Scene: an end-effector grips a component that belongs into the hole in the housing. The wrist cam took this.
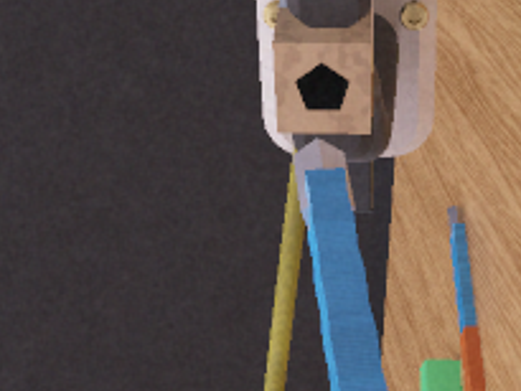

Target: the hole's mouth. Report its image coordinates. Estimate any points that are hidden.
[322, 89]
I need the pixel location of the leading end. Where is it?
[318, 159]
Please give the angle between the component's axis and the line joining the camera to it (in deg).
30°
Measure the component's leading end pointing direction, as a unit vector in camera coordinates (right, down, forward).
[-0.13, -0.63, 0.76]
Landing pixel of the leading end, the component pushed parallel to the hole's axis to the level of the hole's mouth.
[322, 115]
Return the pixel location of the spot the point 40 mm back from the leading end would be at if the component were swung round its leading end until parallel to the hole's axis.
[300, 360]
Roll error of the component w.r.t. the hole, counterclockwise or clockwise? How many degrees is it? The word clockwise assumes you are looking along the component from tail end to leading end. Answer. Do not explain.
0°
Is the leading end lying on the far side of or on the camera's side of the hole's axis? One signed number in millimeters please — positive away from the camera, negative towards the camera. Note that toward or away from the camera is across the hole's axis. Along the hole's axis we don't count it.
3.7
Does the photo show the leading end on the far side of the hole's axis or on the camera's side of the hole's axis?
Far side
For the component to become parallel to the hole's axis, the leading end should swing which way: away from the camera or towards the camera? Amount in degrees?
Away, 1°
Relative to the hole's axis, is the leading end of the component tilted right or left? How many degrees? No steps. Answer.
Left, 8°
